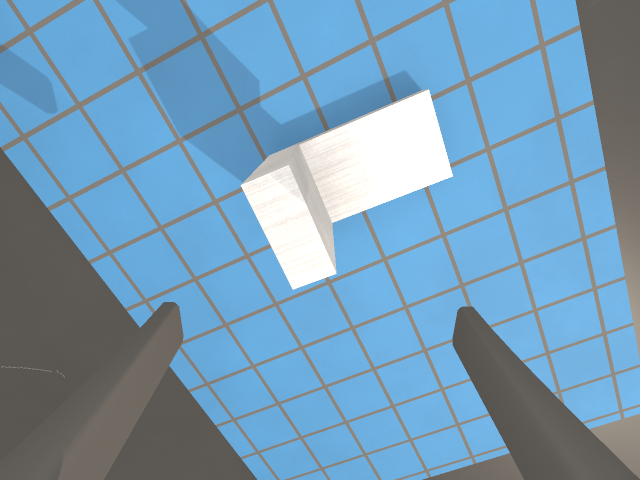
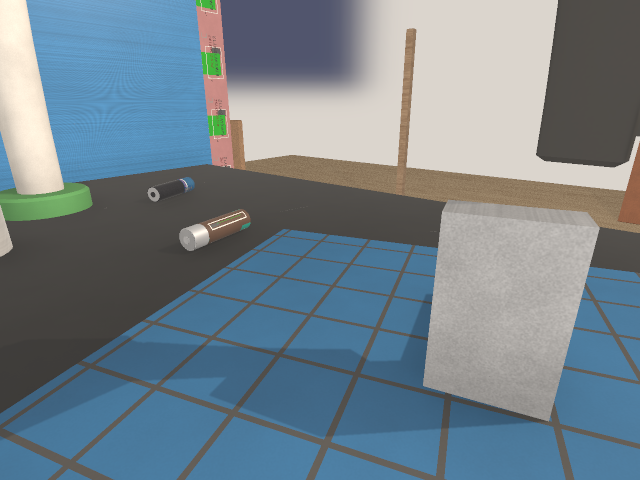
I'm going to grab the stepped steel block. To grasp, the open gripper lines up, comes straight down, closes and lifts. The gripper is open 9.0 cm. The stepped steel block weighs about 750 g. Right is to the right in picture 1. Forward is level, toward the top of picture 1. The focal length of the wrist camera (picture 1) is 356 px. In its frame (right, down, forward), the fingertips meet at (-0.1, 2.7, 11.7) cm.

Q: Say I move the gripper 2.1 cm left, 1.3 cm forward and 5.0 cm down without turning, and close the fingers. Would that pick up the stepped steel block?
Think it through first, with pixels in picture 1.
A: Open fingertips: (172, 232) and (373, 235)
Their height above the table: 4.6 cm
Way in: clear.
The fingers overlap it by 2.8 cm from their tips.
Width at the pads: 2.0 cm
Once gripped, the pads press on it about 5° from head-on.
Weight: about 750 g
Center of mass: (329, 185), 2.1 cm horizontally from the middle of where it's gripped
The pads can hold that.
Answer: Yes

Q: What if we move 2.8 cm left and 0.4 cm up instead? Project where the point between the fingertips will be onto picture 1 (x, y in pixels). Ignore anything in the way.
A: (231, 331)

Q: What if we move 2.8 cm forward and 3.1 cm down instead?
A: (318, 213)

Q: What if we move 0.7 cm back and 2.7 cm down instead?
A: (318, 299)

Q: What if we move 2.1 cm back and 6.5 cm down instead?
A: (319, 285)

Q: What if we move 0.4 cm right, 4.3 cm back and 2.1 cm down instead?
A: (327, 379)

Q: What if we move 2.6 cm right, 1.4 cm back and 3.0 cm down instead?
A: (380, 309)

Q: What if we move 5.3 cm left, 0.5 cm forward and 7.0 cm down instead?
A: (215, 235)
